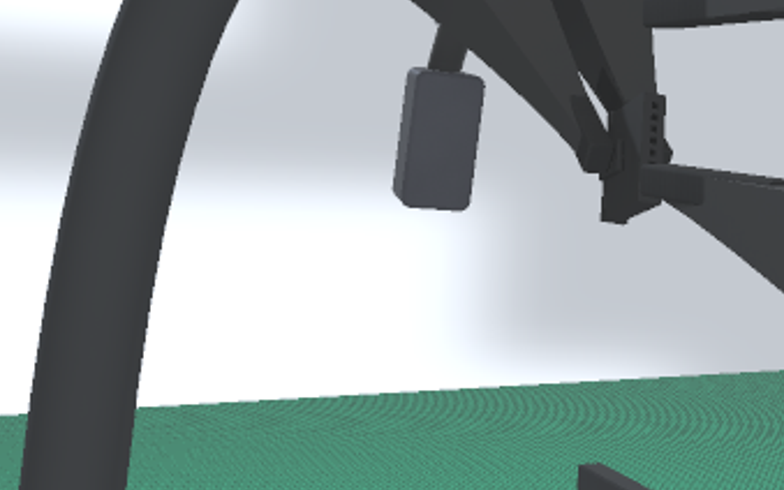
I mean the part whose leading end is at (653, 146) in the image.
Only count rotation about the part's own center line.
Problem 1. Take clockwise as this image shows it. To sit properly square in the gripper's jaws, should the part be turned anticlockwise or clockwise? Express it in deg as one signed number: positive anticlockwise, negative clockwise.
5
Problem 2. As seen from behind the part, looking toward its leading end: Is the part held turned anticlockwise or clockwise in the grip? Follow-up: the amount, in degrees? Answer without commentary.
anticlockwise, 5 degrees
